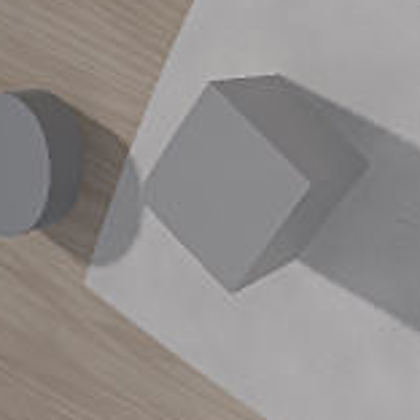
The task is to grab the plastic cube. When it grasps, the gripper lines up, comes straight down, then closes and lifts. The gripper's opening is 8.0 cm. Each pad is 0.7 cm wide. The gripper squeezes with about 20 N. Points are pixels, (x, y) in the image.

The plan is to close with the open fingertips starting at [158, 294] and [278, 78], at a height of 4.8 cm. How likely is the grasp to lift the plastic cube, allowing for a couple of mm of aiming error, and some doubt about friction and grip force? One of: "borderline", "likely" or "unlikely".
unlikely
